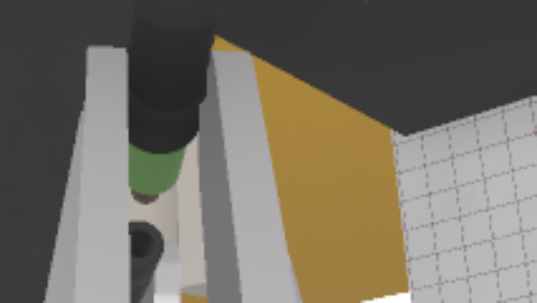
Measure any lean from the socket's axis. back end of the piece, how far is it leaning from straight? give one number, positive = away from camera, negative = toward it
-2°
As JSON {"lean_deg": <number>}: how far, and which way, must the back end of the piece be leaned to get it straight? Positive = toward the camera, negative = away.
{"lean_deg": -2}
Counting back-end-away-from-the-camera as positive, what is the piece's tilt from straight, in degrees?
-2 degrees
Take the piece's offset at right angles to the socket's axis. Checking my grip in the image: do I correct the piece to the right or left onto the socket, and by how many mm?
Right, 1.9 mm
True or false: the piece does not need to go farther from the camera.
True
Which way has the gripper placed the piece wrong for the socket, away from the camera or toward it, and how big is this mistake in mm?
Away from the camera, 3.3 mm.
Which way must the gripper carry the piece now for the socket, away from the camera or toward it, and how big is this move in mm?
Toward the camera, 3.3 mm.
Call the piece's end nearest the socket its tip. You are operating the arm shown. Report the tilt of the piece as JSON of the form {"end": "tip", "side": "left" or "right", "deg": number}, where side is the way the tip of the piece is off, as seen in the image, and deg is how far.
{"end": "tip", "side": "right", "deg": 3}
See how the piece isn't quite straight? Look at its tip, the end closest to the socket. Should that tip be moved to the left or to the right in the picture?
Left
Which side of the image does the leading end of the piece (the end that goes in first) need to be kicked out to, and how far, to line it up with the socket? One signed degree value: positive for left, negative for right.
3°
